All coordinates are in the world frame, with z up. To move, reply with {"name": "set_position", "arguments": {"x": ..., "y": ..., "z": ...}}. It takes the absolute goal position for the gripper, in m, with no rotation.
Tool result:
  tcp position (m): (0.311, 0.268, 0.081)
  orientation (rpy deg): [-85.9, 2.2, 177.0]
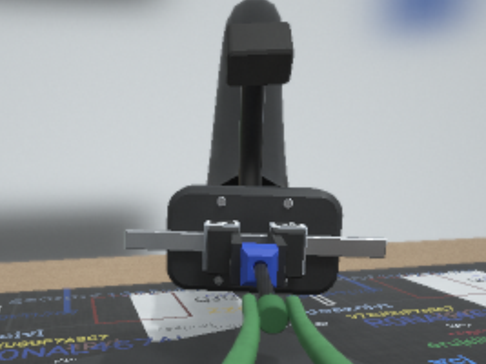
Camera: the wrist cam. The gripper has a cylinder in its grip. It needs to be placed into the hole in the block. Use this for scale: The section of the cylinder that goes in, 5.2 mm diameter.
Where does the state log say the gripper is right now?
(0.311, 0.268, 0.081)
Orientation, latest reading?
[-85.9, 2.2, 177.0]
